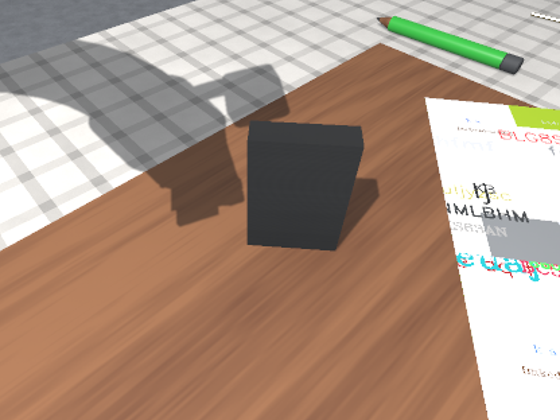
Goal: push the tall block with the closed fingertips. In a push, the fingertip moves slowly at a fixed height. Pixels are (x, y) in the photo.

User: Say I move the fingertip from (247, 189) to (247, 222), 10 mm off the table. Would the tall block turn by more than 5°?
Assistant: Yes.
